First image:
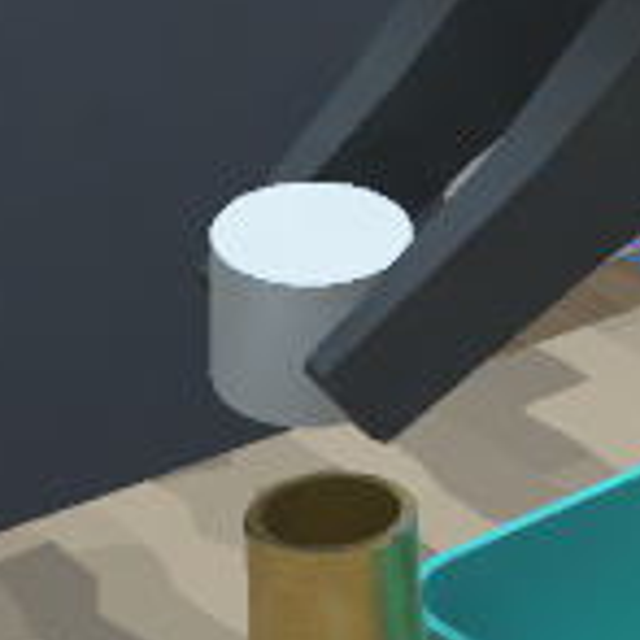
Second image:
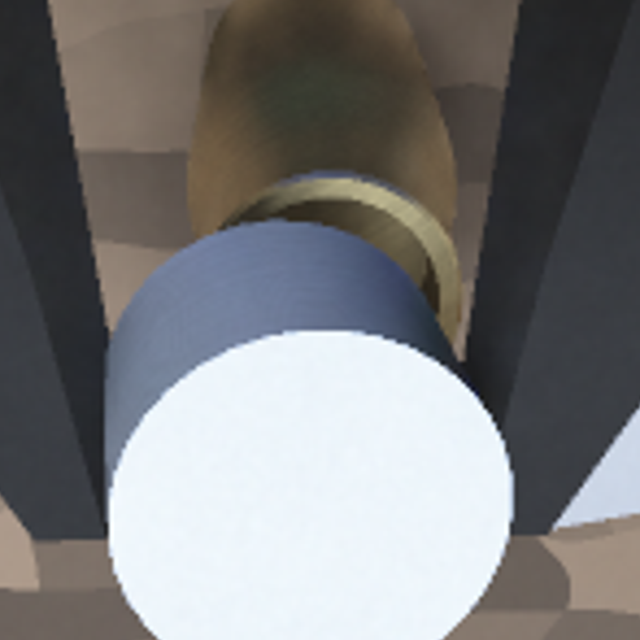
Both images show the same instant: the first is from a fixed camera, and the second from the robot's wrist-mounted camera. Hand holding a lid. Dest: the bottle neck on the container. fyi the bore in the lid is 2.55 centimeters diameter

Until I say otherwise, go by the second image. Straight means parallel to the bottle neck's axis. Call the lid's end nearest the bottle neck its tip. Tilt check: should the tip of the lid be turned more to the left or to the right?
right

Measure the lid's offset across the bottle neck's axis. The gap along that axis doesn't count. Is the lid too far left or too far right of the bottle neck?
left
